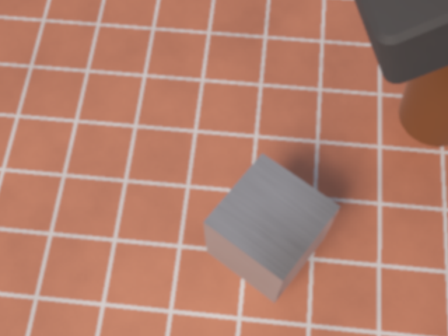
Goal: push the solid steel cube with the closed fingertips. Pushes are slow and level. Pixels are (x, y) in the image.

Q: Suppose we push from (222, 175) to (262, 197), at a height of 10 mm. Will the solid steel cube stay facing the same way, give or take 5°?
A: No.
